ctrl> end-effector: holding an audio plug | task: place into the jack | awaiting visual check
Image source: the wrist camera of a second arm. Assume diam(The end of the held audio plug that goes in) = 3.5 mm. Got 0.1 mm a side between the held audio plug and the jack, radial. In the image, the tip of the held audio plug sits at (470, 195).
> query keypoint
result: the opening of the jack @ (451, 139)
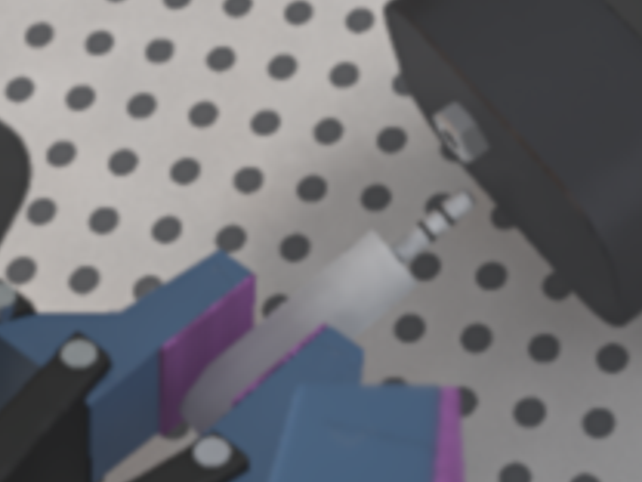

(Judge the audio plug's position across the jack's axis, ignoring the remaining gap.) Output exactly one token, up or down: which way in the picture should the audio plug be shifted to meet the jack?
up
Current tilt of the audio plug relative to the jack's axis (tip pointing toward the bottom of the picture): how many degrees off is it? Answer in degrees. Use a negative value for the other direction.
-4
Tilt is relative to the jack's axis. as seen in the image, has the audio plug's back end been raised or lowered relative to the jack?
it's been lowered.
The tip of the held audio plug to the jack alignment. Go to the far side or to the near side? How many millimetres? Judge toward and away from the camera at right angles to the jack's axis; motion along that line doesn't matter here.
Hard to tell from this view: somewhere between 6.0 mm to the near side and 4.0 mm to the far side. A closer look or another angle would help.
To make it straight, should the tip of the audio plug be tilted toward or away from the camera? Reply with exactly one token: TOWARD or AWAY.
AWAY
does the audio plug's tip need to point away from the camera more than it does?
yes
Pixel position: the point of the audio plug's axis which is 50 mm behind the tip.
(199, 419)
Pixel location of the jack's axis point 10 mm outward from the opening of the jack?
(395, 178)
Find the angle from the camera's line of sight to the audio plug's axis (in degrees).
87°
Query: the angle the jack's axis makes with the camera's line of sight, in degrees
79°
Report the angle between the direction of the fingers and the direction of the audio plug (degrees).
33°
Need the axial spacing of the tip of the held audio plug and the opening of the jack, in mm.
3.0 mm
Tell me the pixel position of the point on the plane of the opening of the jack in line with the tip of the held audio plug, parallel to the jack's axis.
(487, 182)
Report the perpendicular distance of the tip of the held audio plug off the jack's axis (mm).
8.7 mm
